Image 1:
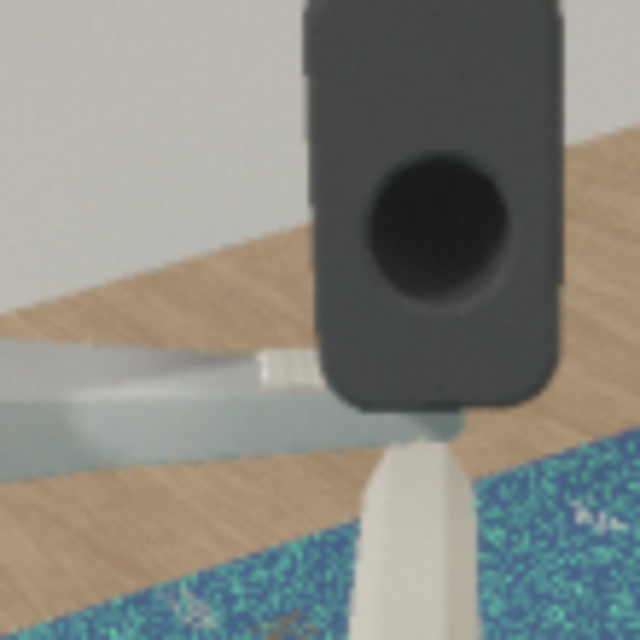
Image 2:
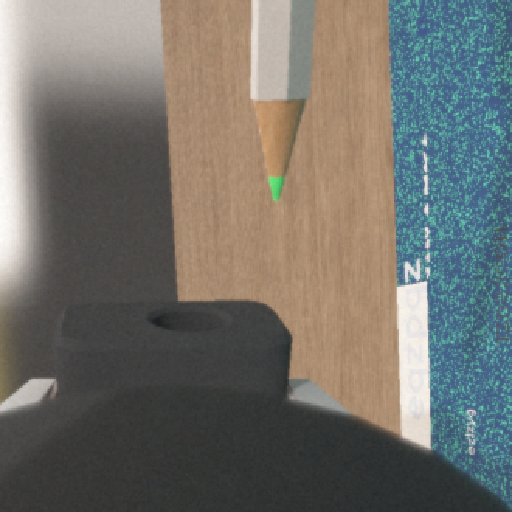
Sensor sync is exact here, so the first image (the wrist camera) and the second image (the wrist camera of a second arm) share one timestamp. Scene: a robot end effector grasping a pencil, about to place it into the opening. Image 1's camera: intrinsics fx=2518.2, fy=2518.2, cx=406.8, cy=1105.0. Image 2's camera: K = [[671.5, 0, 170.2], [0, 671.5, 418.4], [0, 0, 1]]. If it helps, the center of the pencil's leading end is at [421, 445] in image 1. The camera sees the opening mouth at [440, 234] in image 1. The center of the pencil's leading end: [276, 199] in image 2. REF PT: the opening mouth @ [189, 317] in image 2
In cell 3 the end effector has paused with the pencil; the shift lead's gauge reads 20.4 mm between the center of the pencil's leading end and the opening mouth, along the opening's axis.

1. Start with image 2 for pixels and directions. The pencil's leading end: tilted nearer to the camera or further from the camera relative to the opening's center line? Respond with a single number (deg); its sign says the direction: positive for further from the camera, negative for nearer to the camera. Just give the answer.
2.5
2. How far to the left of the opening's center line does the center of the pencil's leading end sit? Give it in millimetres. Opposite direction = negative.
-13.7
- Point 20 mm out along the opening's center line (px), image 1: [448, 289]
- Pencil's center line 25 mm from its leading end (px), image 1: [418, 526]
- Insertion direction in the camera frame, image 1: [-0.02, -0.53, 0.85]
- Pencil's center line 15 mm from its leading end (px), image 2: [279, 97]
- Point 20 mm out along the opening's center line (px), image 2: [191, 200]
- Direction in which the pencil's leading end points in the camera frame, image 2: [0.04, 0.88, 0.48]
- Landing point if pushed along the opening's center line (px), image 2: [267, 320]
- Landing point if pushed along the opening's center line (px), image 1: [415, 380]
